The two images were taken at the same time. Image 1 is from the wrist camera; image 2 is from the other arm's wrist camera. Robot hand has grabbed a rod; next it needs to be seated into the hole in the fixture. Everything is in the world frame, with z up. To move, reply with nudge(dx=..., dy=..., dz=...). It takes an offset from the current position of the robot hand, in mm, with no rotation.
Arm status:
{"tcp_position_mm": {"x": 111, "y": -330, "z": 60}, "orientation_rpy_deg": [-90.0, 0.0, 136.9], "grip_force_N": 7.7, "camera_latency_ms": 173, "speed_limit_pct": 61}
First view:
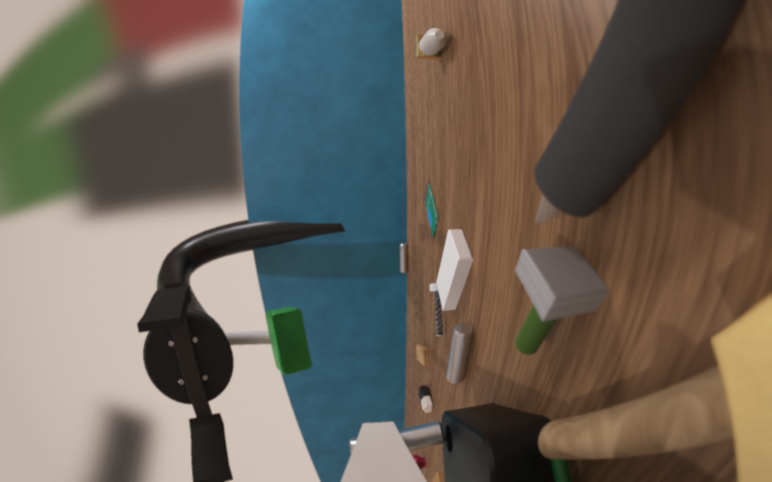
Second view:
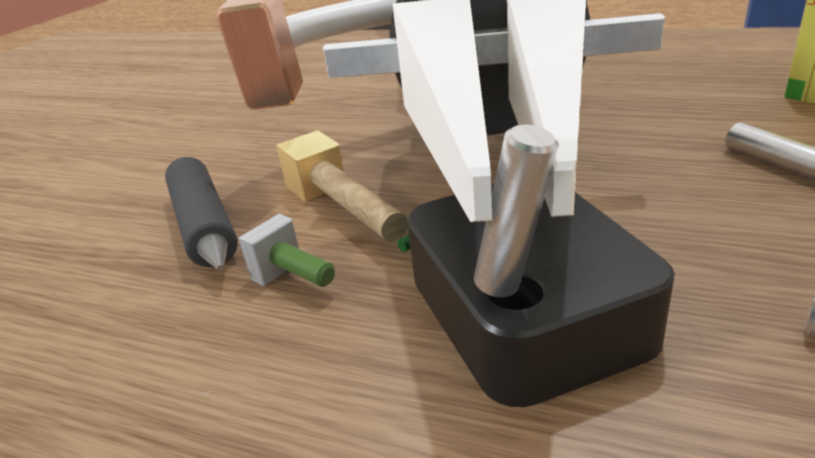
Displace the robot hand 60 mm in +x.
nudge(dx=60, dy=0, dz=0)
